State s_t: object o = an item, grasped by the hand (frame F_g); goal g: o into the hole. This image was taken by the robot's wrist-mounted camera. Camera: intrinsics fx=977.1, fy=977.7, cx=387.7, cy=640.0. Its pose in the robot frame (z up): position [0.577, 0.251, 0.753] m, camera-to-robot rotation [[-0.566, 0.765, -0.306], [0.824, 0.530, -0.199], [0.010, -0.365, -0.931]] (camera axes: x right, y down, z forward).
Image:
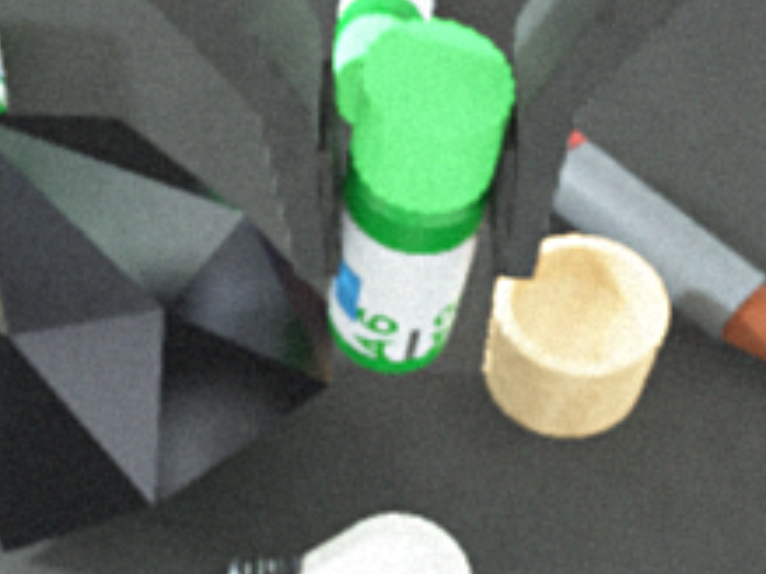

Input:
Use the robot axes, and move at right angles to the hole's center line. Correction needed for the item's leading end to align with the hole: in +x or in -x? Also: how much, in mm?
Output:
33.0 mm -x

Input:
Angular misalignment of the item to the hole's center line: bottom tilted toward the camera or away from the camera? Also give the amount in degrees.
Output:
2 degrees away

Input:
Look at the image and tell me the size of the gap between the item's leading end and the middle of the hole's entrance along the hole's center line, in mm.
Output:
10.7

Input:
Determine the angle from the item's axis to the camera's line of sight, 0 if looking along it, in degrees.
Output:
37

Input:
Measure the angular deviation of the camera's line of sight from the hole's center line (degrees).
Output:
42

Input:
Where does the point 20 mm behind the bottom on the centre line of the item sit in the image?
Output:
(403,246)

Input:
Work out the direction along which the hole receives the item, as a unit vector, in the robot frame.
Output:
[0.00, 0.00, -1.00]

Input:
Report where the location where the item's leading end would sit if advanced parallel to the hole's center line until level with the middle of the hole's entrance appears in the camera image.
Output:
(386,367)

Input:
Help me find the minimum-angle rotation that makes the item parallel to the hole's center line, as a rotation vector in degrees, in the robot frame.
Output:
[7, 2, 0]

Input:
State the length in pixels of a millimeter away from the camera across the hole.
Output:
4.3

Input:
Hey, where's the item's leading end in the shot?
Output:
(387,328)

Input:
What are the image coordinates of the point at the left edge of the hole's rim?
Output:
(509,292)

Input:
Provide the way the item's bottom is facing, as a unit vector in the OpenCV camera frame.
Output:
[-0.13, 0.32, 0.94]

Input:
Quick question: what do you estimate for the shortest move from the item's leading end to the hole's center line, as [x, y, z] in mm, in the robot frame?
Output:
[-33.0, 21.5, 0.0]

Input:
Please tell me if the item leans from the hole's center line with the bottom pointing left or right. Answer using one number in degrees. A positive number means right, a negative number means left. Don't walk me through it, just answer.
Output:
-7

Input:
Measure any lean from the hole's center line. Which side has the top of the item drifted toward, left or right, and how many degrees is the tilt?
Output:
Right, 7°

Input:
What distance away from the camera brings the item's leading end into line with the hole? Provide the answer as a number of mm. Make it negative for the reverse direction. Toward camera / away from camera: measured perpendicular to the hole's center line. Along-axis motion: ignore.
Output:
20.7

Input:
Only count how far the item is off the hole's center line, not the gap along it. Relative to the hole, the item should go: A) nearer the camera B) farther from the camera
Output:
B

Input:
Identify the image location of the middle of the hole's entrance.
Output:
(582,302)

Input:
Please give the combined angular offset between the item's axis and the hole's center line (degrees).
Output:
7
